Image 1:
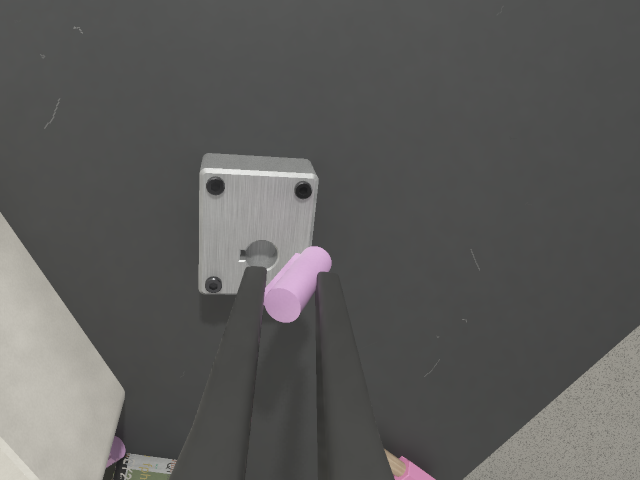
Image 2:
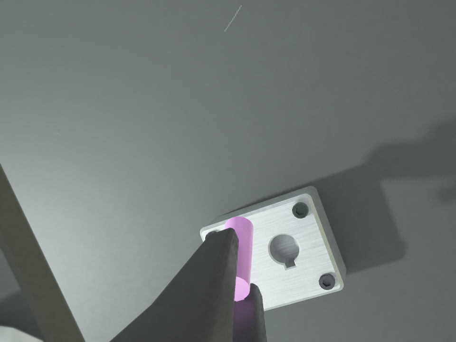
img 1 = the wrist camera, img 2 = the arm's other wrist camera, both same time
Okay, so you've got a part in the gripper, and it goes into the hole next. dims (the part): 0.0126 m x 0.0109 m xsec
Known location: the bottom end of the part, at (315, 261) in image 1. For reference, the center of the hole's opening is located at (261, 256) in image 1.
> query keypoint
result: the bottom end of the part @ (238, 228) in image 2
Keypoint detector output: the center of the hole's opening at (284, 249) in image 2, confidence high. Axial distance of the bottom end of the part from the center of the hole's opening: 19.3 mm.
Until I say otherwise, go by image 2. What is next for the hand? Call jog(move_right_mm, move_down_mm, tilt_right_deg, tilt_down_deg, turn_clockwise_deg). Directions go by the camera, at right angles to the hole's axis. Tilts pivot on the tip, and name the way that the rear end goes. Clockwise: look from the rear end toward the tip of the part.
jog(13.7, 12.4, -9, -24, 0)
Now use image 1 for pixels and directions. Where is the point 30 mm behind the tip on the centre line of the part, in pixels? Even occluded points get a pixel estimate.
(283, 304)
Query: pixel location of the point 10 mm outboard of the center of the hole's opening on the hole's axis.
(263, 269)
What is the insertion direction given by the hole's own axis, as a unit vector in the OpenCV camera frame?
[-0.15, -0.42, 0.89]
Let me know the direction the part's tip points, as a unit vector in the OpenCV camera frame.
[0.30, -0.37, 0.88]
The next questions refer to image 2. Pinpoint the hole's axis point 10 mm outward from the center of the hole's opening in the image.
(279, 256)
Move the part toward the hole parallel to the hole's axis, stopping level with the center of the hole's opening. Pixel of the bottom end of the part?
(250, 216)
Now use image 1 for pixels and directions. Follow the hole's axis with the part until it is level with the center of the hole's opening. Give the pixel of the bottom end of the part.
(308, 237)
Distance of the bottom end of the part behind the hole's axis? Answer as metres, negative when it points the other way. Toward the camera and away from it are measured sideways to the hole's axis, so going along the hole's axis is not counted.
-0.0036
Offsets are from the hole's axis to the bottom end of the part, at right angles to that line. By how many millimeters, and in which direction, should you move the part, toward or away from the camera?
3.6 mm away from the camera
